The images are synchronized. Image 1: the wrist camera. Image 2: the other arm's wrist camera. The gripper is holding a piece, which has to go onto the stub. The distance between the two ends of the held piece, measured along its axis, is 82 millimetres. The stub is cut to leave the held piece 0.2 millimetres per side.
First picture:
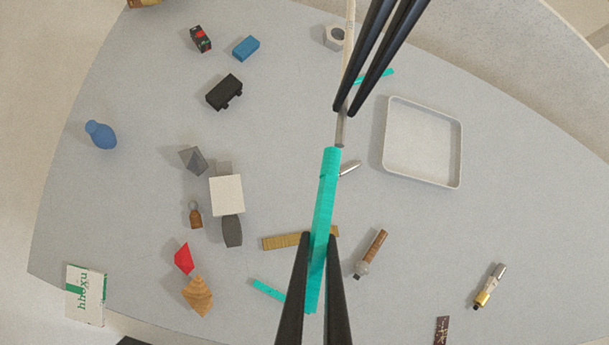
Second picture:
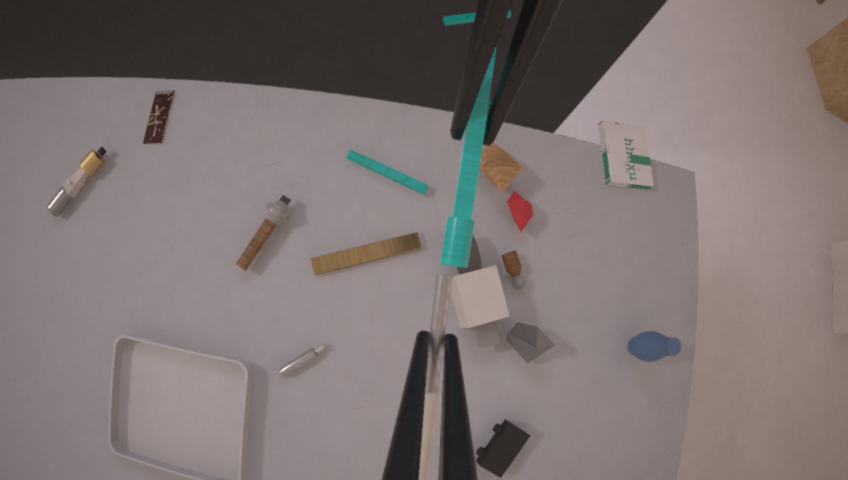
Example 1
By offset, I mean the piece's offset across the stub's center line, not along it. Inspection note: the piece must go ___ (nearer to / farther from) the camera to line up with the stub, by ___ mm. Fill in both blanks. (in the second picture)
Nearer to, 1.5 mm
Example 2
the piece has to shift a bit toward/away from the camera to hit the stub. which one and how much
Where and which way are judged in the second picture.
toward, 1.5 mm
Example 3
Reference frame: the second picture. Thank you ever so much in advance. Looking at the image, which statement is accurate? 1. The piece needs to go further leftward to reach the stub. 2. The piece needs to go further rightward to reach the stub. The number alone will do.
1
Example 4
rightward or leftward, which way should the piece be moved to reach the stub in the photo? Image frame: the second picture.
leftward
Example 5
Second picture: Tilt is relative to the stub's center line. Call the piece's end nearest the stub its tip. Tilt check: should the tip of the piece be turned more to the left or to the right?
right
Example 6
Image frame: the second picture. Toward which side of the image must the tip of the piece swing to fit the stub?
Right
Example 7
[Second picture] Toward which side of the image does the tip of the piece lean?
Left
